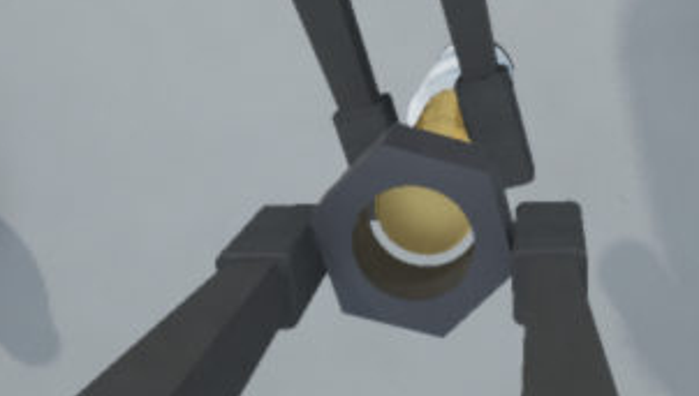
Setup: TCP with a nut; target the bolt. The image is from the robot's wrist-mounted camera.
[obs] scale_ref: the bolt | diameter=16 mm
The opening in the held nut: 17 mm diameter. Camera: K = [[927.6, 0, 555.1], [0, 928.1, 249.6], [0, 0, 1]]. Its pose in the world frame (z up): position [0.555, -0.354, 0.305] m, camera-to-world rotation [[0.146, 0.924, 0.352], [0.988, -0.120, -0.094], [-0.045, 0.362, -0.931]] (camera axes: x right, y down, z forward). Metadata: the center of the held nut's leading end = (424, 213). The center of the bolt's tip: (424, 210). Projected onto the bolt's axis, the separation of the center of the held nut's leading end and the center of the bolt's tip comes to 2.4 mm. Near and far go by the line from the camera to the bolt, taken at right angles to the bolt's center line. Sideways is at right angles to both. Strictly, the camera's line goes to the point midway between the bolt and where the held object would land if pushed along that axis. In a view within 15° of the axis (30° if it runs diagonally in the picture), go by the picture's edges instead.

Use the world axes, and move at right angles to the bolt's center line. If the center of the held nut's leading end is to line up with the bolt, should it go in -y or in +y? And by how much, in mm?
-y, 0.3 mm

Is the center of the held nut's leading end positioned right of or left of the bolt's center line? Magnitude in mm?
right, 0.2 mm

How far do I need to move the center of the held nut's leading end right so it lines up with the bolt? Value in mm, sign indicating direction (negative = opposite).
-0.2

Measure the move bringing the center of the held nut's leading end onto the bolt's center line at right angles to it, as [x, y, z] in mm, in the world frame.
[0.1, -0.3, 0.0]

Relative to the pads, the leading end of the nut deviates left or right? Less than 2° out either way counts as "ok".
ok

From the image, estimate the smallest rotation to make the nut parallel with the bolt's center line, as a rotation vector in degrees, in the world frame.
[0, 0, 0]

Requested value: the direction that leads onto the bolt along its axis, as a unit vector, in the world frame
[0.00, -0.06, -1.00]

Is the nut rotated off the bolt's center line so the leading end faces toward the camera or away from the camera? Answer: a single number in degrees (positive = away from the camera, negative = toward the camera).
0
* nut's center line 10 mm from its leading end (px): (416, 236)
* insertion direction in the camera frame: [-0.01, -0.35, 0.94]
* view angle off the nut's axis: 20°
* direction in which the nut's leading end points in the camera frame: [-0.01, -0.35, 0.94]
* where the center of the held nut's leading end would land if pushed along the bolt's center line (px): (426, 209)
